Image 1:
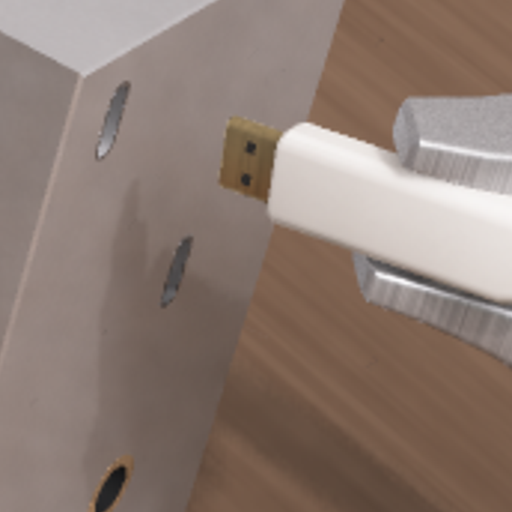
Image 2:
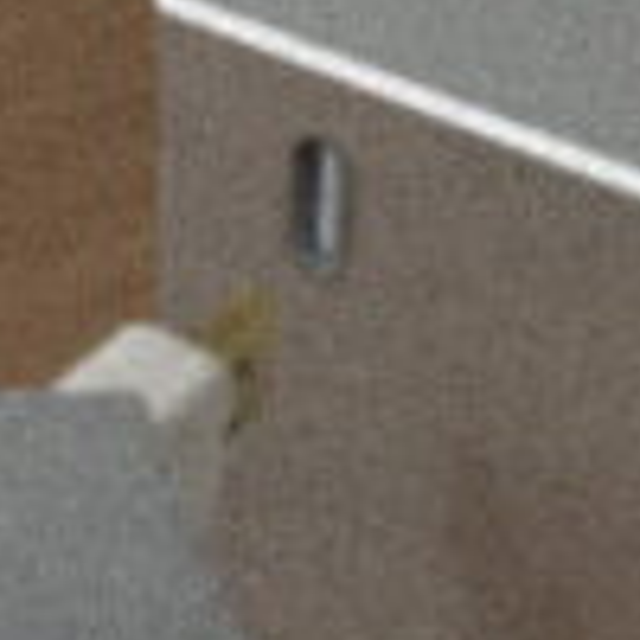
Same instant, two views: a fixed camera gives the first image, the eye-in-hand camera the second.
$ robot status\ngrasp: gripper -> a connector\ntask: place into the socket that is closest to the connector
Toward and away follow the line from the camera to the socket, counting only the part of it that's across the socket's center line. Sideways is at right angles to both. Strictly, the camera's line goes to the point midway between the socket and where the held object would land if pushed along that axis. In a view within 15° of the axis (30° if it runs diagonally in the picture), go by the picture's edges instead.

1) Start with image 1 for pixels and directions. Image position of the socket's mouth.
(112, 120)
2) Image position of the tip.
(226, 150)
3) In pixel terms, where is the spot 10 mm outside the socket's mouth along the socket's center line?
(190, 162)
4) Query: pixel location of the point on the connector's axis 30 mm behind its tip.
(482, 240)
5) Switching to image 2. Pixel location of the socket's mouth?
(319, 209)
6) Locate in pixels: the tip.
(252, 355)
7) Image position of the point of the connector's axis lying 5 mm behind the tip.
(195, 404)
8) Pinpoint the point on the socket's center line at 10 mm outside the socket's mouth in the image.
(211, 320)
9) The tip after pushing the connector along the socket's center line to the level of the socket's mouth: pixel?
(383, 218)
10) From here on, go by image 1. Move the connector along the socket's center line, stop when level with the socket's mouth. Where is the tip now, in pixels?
(132, 100)
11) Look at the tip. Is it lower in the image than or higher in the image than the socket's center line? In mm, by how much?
Higher, 2.9 mm
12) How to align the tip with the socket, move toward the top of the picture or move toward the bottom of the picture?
Down
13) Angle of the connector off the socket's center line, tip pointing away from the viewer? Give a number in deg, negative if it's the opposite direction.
4
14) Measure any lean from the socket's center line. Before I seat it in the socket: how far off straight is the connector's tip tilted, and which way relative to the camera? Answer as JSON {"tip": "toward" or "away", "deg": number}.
{"tip": "away", "deg": 4}
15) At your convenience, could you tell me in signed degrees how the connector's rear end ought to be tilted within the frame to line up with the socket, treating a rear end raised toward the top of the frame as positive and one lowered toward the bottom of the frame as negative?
-8°
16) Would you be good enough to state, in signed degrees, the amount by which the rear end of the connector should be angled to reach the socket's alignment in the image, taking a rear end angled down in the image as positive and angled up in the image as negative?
+8°
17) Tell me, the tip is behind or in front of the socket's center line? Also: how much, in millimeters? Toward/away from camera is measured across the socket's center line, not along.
Behind, 2.6 mm
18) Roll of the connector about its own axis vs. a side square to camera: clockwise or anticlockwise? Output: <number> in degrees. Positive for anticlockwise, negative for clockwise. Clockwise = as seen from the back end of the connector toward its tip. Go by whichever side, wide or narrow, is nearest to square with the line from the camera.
26
